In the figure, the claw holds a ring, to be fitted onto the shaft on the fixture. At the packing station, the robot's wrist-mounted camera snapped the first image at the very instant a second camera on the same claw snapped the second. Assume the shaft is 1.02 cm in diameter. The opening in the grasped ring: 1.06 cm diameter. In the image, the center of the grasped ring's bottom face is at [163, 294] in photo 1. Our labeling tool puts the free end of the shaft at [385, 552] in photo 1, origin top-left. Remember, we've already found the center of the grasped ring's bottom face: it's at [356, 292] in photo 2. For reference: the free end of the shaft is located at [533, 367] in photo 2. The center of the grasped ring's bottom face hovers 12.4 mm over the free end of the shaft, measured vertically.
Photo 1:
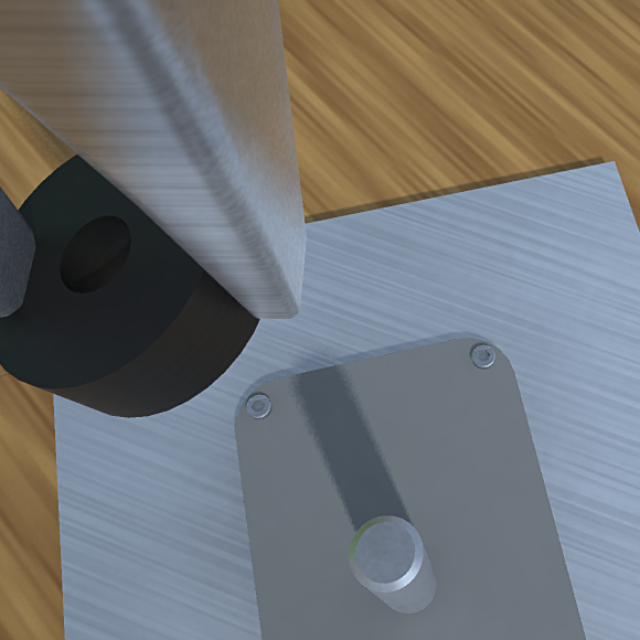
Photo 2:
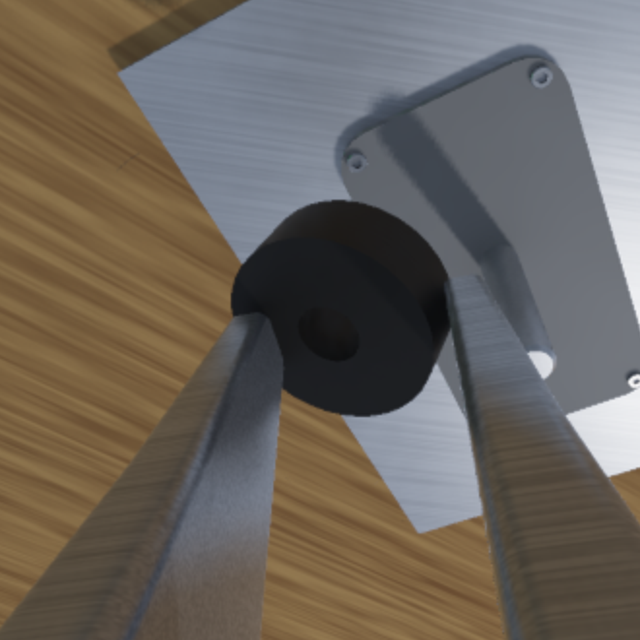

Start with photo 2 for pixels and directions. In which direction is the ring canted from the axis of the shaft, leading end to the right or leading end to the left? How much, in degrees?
20° right
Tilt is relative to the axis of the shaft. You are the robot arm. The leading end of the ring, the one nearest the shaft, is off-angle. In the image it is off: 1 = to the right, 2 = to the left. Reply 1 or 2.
1
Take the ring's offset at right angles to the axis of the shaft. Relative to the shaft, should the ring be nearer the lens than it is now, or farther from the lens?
Farther
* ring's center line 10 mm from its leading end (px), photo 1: [111, 263]
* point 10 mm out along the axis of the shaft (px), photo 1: [377, 541]
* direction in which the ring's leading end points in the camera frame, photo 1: [0.33, 0.38, 0.86]
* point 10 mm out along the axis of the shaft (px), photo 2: [543, 397]
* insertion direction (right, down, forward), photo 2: [0.00, -0.58, 0.81]
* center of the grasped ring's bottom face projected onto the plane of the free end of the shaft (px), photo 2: [357, 258]
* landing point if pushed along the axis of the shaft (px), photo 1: [190, 328]
